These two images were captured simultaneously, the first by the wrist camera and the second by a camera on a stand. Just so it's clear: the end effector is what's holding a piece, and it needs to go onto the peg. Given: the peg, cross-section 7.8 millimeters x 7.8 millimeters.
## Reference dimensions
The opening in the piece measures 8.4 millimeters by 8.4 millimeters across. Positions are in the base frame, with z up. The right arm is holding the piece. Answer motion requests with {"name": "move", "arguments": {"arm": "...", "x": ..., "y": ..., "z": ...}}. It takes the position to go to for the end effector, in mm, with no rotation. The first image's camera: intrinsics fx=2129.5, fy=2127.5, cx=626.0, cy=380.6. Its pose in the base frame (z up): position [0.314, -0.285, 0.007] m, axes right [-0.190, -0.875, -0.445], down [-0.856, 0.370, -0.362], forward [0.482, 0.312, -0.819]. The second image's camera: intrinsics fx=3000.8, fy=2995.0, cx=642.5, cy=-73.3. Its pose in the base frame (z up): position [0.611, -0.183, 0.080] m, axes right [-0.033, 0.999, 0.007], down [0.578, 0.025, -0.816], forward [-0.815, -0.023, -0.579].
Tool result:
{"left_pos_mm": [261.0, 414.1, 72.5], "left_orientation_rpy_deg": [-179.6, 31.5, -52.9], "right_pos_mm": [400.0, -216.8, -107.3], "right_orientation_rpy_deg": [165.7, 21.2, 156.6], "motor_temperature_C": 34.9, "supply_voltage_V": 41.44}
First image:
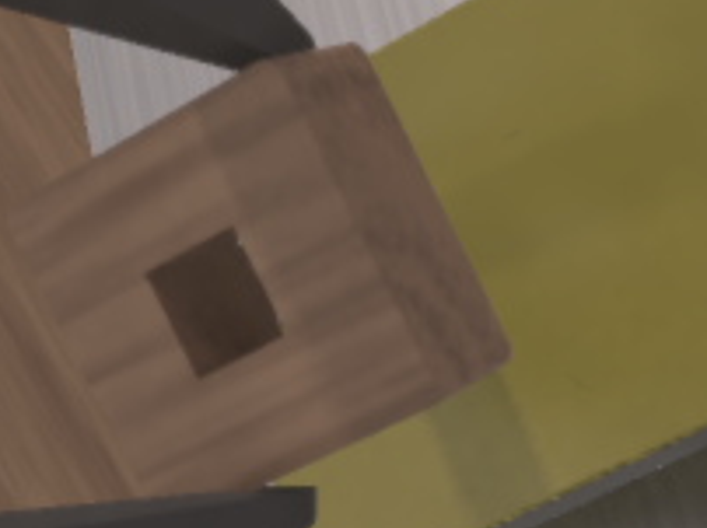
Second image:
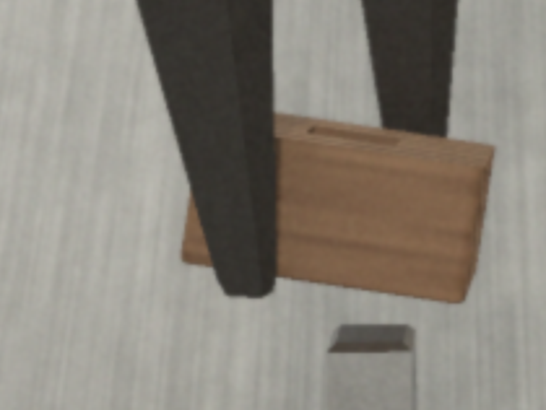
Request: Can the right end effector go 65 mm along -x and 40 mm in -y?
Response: {"name": "move", "arguments": {"arm": "right", "x": 335.0, "y": -256.8, "z": -107.3}}
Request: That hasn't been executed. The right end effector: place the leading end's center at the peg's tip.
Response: {"name": "move", "arguments": {"arm": "right", "x": 404.3, "y": -213.0, "z": -111.5}}
